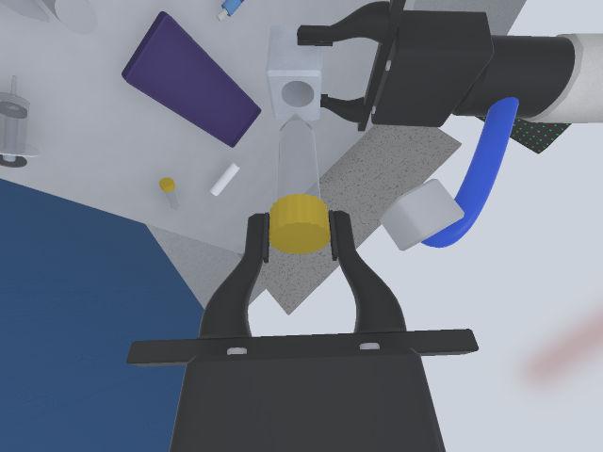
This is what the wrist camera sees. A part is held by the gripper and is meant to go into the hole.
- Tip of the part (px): [295, 117]
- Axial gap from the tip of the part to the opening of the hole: 20.6 mm
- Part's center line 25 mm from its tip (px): [296, 146]
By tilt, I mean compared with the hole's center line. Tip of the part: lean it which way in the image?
Right
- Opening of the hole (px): [297, 94]
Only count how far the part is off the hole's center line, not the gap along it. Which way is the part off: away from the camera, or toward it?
toward
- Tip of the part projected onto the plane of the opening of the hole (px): [297, 88]
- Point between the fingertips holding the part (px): [298, 214]
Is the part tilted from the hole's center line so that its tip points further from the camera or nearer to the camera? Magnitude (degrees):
16.5° further
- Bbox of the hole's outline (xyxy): [281, 80, 314, 107]
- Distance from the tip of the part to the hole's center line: 4.4 mm
